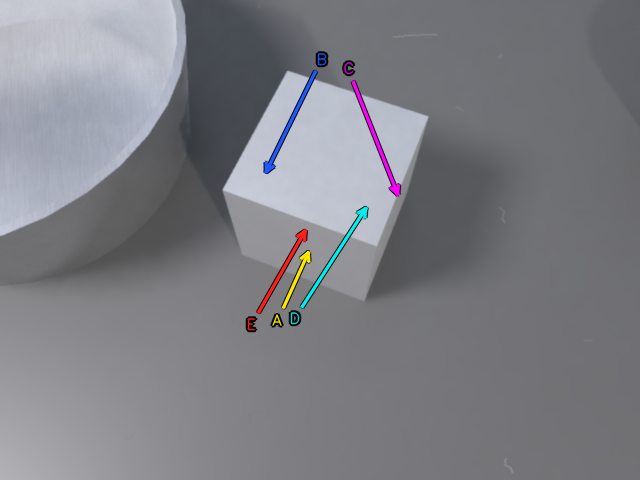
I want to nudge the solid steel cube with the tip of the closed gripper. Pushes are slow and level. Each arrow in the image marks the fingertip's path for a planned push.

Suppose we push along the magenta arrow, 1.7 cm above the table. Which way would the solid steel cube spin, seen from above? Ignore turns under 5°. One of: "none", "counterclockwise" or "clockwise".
clockwise
